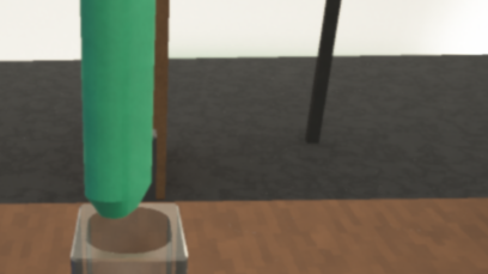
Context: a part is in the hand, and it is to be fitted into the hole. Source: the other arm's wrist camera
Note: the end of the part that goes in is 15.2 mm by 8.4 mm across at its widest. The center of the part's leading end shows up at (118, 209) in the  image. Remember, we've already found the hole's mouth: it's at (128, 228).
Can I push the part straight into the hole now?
Not yet. Turn the part 25 deg anticlockwise, as seen from its tail end. Then push it straight in.

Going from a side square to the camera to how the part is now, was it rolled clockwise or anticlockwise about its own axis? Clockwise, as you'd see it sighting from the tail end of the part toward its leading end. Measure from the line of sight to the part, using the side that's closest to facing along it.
Clockwise

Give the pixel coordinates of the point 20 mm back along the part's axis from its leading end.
(118, 90)

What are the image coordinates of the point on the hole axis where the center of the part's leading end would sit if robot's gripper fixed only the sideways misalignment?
(128, 211)

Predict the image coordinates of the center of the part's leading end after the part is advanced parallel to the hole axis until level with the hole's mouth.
(119, 226)

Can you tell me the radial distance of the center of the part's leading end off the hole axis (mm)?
1.9 mm
